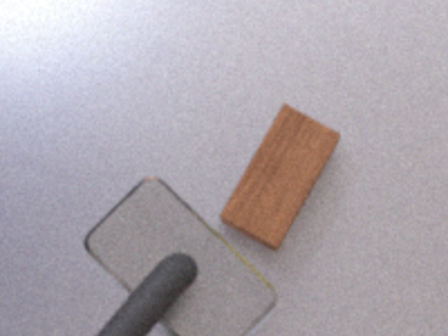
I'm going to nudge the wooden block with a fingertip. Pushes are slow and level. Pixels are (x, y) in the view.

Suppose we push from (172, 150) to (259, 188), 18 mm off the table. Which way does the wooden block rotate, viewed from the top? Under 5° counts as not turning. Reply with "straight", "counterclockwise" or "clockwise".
counterclockwise
